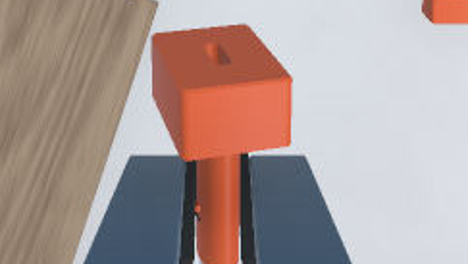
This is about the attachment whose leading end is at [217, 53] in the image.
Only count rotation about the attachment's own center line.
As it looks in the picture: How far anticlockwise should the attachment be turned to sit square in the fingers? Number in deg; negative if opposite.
-15
